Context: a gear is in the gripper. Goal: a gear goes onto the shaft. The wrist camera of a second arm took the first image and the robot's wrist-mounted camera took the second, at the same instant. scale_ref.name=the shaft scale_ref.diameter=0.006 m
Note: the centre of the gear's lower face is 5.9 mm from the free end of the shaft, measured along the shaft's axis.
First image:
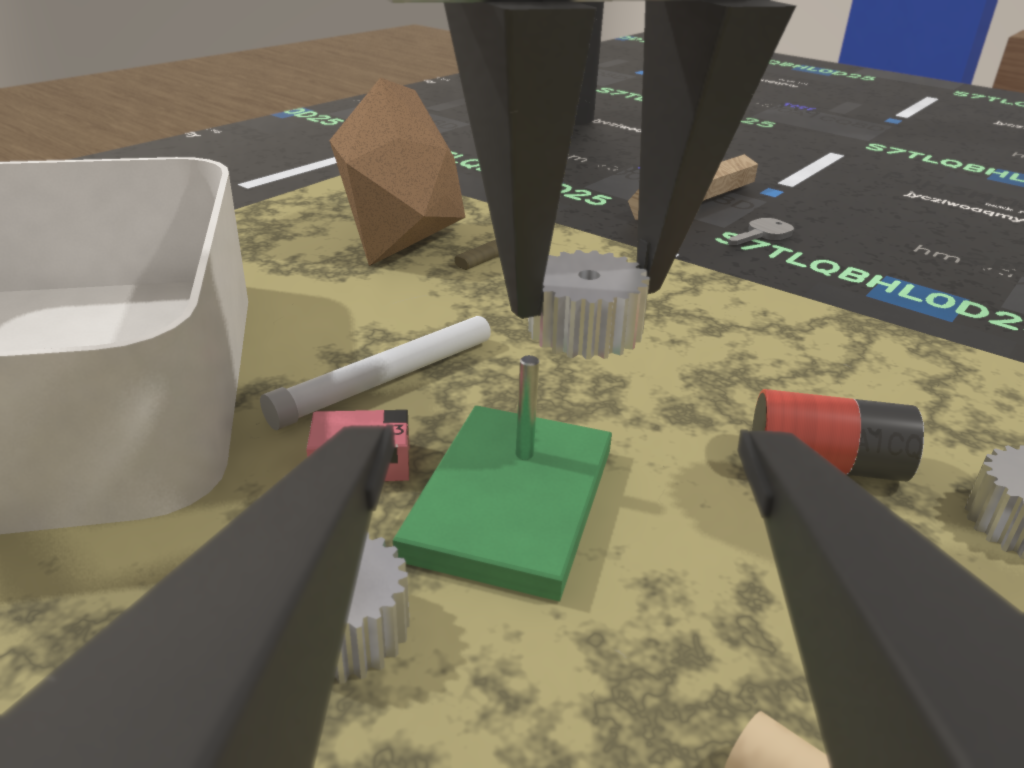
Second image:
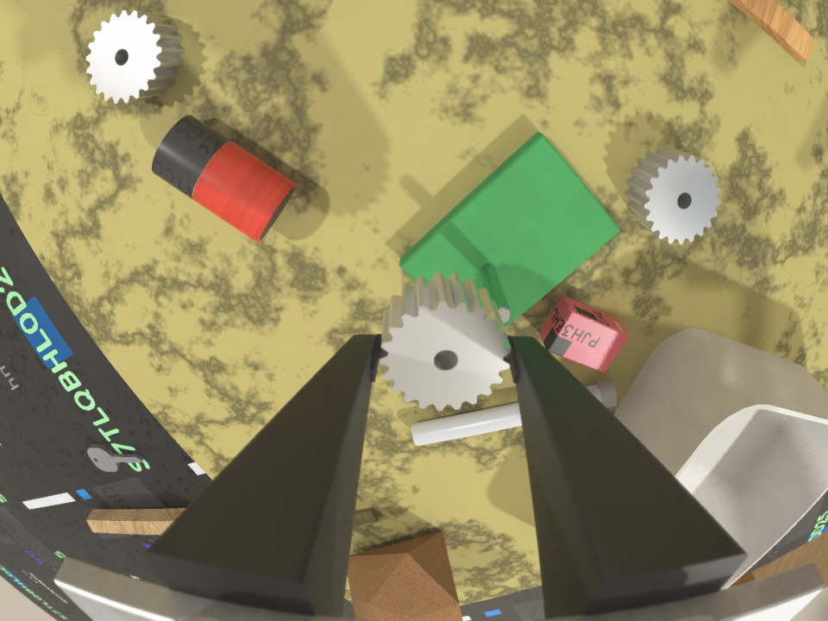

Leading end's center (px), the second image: (441, 325)
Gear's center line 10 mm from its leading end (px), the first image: (587, 300)
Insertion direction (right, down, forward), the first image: [-0.03, 0.84, 0.54]
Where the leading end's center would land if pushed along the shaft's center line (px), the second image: (440, 316)
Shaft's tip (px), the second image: (502, 316)
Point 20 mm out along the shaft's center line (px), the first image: (532, 300)
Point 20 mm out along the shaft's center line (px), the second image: (512, 350)
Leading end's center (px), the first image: (585, 329)
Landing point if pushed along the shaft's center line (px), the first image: (583, 345)
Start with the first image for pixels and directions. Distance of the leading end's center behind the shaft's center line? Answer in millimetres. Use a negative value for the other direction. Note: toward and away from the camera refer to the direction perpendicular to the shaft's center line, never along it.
+11
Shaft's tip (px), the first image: (529, 359)
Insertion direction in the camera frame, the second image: [0.01, -0.47, 0.88]
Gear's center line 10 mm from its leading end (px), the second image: (443, 343)
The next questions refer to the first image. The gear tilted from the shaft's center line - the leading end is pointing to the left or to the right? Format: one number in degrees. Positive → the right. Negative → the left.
+1
